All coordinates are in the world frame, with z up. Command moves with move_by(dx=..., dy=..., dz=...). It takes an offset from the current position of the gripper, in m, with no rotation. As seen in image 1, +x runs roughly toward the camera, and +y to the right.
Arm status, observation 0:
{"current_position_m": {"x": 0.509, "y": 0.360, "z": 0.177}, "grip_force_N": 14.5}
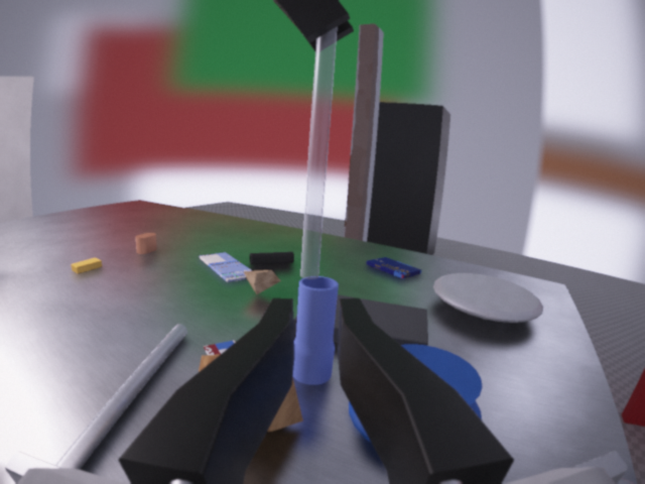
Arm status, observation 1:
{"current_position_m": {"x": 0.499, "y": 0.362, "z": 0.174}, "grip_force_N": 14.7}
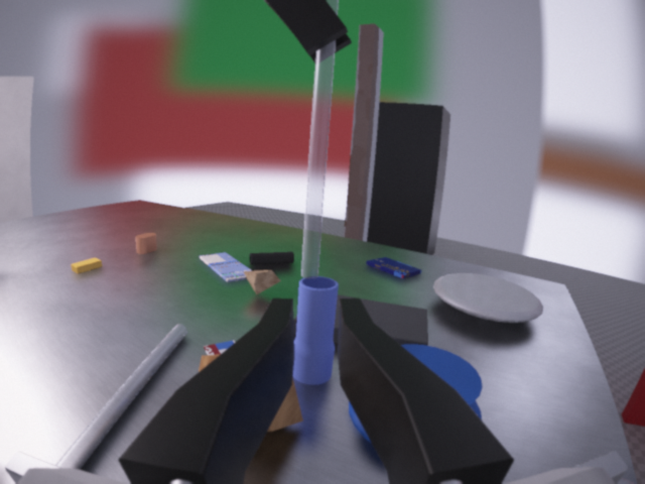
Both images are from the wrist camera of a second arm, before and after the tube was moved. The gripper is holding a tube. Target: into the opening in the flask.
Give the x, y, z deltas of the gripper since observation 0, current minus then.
{"x": -0.010, "y": 0.002, "z": -0.003}
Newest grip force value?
14.7 N
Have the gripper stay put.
move_by(dx=0.000, dy=0.000, dz=0.000)
